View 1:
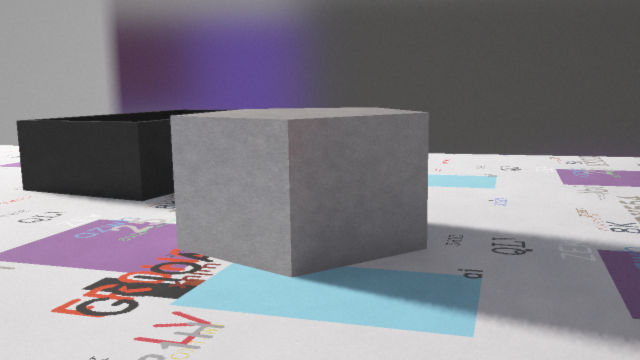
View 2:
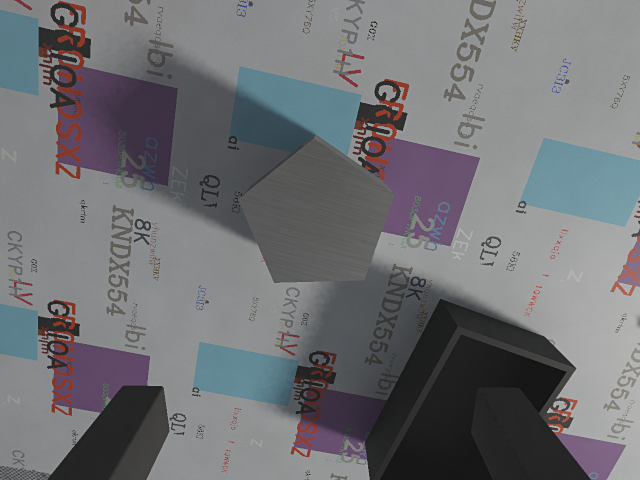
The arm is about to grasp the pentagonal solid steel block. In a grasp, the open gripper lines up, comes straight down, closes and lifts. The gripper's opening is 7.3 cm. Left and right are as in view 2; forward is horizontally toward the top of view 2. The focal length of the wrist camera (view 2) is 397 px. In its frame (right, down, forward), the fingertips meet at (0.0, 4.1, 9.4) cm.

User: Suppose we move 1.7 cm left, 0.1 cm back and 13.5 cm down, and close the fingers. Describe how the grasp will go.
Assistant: A finger hits the pentagonal solid steel block on the way in.

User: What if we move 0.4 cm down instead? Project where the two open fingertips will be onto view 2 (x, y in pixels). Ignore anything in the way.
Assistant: (172, 399) and (468, 401)

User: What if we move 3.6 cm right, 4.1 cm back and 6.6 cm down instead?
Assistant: (319, 378) and (490, 379)

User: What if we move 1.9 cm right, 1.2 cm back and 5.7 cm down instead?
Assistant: (273, 330) and (464, 331)

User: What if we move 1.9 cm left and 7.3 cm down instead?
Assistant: (186, 283) and (362, 284)

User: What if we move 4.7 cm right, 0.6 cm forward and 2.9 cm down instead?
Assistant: (354, 326) and (596, 327)

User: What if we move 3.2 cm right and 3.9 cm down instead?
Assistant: (306, 325) and (526, 326)
